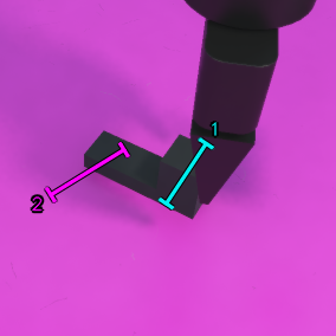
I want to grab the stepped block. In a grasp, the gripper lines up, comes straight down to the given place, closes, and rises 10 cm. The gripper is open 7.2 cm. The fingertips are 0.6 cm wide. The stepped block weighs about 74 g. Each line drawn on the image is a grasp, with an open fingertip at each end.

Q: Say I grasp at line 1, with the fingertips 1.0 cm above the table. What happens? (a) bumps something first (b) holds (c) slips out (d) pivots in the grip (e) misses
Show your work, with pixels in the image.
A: Open fingertips: (166, 203) and (206, 143)
Way in: clear.
The fingers overlap it by 4.0 cm from their tips.
Width at the pads: 3.1 cm
Once gripped, the pads press on it about 10° from head-on.
Weight: about 74 g
Center of mass: (163, 172), 1.4 cm horizontally from the middle of where it's gripped
The pads can hold that.
Answer: b
